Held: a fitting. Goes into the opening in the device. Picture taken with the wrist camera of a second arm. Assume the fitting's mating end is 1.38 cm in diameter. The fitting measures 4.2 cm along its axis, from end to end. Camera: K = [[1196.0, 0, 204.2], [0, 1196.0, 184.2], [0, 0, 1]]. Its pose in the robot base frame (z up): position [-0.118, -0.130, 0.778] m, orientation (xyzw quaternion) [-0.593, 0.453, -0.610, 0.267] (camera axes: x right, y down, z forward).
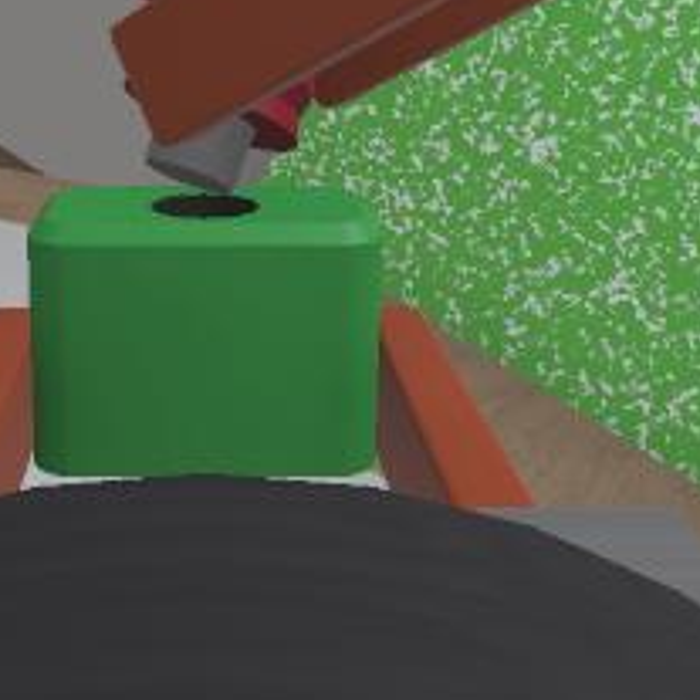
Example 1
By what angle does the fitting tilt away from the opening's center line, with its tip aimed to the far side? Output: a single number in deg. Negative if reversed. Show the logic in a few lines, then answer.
If it were straight, the fitting would be seen about 78° from end-on
It's seen about 100° from end-on
Its rear end leans 100 - 78 = 22° to the far side, so its tip points to the near side
Final answer: -22

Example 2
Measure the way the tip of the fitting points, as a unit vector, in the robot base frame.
[-0.31, -0.09, -0.95]

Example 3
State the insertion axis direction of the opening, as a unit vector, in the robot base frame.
[0.00, -0.49, -0.87]

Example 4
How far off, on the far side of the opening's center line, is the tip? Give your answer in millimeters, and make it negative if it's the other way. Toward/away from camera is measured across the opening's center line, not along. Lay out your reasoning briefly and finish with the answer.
Tip at [188, 176], opening at [204, 205]
Gap along the axis ≈ 4.0 mm
Pushed straight in, it lands at [188, 203]
Its miss has a component of 1.8 px to the far side
Scale that way ≈ 1.6 px/mm
Offset = 1.8 / 1.6 = 1.1 mm
Final answer: +1.1

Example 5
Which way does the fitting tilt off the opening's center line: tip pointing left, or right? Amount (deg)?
left, 20°

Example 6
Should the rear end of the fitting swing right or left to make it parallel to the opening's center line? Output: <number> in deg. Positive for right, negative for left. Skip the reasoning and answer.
-20

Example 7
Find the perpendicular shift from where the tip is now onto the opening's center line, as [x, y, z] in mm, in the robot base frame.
[-1.5, -1.9, 1.1]
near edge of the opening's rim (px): [205, 218]
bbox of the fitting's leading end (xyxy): [145, 159, 230, 193]
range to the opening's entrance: 17.2 cm
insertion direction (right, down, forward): [0.00, 0.98, 0.21]
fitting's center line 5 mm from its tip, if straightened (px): [187, 142]
